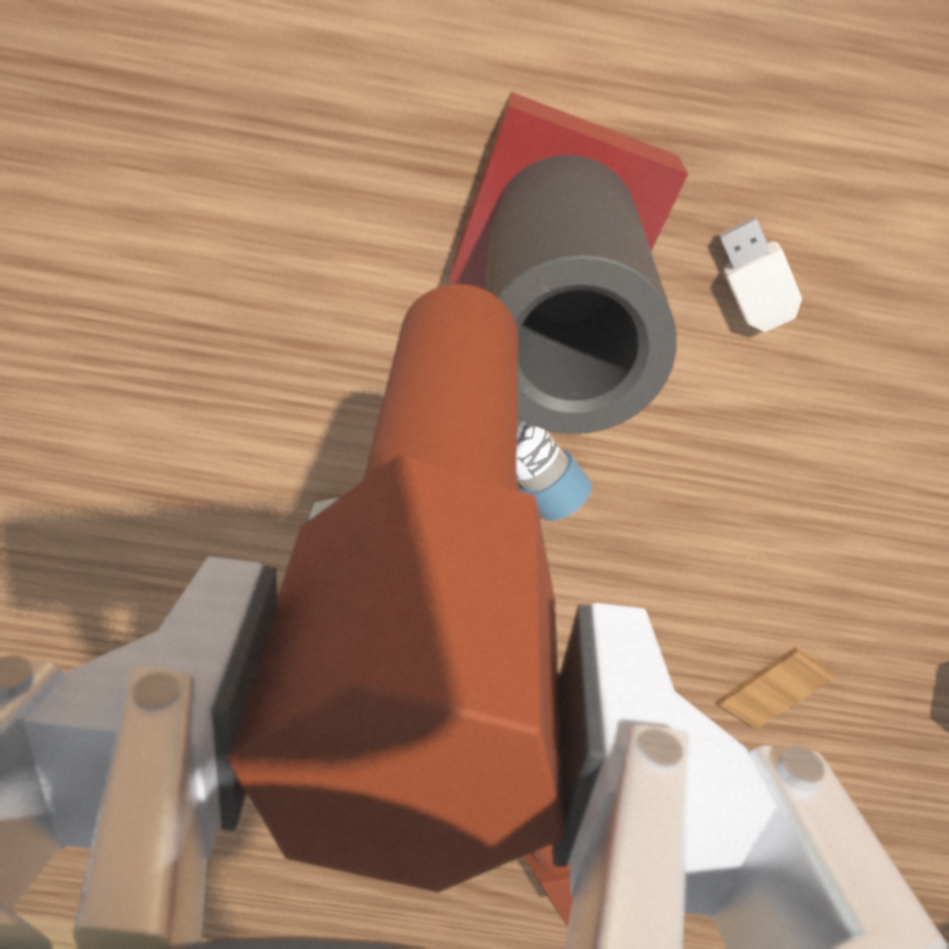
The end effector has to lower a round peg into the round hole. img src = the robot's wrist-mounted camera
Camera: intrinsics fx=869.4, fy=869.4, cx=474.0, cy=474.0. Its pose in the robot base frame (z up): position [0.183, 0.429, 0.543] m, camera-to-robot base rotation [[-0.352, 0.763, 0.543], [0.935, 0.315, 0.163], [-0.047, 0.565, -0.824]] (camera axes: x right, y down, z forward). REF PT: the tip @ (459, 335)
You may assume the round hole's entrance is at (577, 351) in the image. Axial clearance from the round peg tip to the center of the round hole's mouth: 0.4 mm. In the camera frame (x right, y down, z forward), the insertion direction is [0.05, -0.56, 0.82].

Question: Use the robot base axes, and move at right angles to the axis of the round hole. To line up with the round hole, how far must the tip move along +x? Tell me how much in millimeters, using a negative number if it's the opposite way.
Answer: -5.9
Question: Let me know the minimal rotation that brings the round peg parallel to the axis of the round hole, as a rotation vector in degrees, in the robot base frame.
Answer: [1, -1, 0]
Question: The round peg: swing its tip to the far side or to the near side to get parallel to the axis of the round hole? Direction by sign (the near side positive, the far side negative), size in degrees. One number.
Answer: -1
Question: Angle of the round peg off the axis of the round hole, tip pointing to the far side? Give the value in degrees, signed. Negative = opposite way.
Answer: -1
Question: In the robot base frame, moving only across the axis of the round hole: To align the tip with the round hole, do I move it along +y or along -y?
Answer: +y
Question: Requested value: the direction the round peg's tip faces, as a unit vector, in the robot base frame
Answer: [-0.02, -0.01, -1.00]
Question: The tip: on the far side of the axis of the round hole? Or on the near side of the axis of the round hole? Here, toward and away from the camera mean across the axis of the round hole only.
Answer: near side
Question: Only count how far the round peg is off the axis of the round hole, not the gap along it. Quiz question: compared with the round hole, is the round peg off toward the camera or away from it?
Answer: Toward it
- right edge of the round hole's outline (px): (639, 351)
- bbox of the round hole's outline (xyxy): [515, 293, 639, 405]
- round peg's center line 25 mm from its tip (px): (452, 392)
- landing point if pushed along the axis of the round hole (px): (459, 334)
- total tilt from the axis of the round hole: 1°
